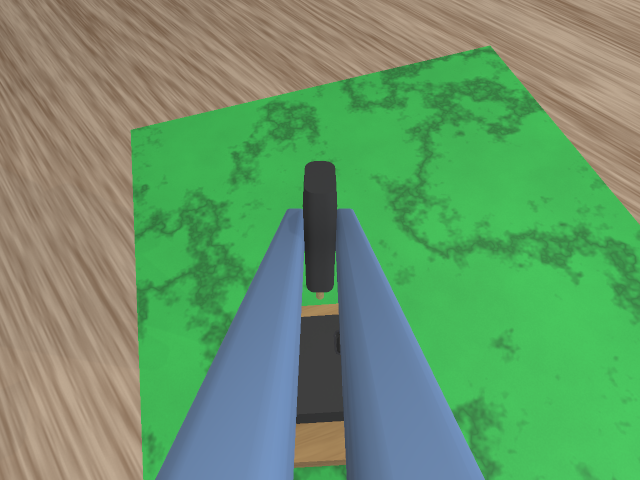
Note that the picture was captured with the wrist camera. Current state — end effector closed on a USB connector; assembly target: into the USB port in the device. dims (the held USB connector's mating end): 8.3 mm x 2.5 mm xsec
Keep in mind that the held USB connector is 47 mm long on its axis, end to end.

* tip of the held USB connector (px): (319,288)
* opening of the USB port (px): (340,342)
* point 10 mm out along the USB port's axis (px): (339,333)
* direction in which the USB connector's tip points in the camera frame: [0.00, 0.65, 0.76]
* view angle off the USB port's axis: 18.3 degrees
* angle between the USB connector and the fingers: 74.4 degrees
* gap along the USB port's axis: 45.6 mm
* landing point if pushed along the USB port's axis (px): (327,336)
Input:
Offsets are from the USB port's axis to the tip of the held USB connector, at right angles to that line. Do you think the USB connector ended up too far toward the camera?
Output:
No
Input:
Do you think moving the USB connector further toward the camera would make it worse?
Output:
No
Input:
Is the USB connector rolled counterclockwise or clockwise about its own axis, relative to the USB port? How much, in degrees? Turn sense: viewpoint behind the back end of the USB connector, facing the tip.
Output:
2.4 degrees clockwise
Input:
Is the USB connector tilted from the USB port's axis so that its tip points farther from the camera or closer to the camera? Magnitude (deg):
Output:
8.5 degrees closer
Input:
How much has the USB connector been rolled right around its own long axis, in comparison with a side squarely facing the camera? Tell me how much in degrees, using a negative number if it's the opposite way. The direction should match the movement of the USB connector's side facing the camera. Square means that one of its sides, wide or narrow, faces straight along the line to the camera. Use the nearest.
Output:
0.0
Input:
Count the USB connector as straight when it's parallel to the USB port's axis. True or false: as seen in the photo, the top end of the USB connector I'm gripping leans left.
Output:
False
